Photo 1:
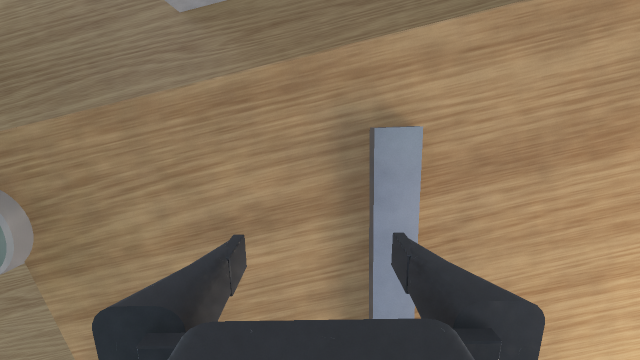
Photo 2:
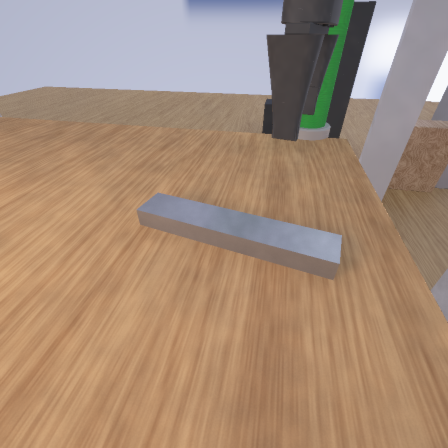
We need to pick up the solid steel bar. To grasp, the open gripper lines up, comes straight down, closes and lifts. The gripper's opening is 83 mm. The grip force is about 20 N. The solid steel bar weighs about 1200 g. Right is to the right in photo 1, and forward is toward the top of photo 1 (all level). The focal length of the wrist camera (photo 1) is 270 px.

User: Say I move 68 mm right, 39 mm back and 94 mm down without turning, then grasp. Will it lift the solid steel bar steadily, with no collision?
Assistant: Yes.

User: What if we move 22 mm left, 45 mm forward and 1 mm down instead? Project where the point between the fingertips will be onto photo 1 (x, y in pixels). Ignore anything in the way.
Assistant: [278, 172]

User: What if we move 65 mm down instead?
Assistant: [318, 212]
